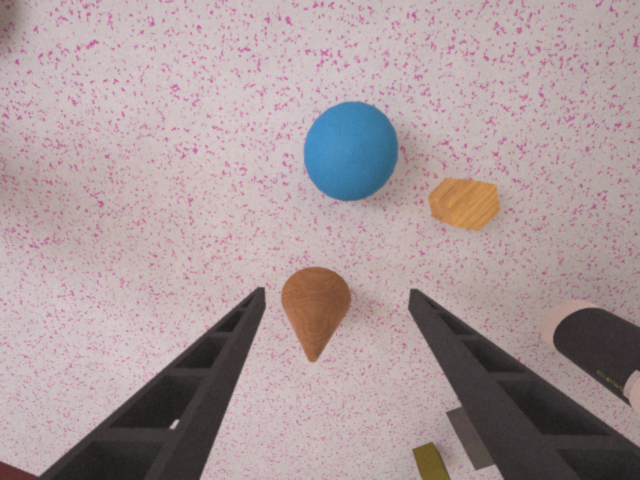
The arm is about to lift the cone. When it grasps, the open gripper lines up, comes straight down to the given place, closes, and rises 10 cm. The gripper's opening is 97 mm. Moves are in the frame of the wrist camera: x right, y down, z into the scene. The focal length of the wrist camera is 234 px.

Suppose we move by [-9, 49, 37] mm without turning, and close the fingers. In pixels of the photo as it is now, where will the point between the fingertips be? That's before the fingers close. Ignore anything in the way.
[322, 345]

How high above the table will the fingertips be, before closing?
60 mm

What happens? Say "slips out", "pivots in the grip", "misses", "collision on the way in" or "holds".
holds

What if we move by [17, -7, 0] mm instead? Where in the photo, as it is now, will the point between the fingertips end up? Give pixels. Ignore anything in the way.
[362, 288]

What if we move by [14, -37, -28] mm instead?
[365, 243]

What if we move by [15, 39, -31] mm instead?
[369, 383]

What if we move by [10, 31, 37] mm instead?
[345, 324]
